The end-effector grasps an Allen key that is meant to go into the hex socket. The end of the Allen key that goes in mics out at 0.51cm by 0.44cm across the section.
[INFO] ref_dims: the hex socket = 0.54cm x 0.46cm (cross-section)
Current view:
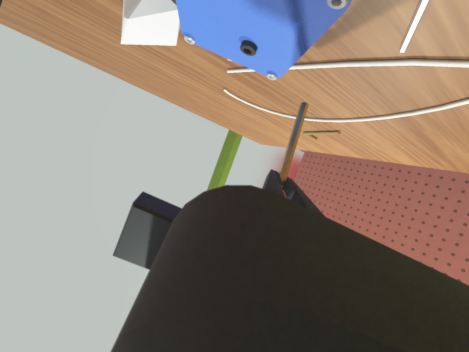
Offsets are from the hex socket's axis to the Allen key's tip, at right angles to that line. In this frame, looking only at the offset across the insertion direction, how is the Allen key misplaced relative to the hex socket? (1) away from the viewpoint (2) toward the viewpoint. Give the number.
1
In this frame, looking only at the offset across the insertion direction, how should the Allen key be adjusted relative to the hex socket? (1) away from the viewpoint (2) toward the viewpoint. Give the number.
2
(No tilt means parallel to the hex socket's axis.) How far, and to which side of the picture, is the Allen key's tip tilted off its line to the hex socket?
2° to the left
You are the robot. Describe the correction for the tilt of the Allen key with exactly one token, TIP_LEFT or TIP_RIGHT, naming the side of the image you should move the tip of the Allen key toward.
TIP_RIGHT
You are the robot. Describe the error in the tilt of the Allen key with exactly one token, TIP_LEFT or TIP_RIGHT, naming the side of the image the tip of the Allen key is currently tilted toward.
TIP_LEFT
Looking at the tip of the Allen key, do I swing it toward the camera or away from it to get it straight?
Toward
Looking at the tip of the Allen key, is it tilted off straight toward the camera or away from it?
Away
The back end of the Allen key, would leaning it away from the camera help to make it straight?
Yes
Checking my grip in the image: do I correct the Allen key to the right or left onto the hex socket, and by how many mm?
Left, 40.9 mm
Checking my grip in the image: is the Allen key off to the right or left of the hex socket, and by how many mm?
Right, 40.9 mm
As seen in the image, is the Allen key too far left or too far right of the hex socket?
Too far right
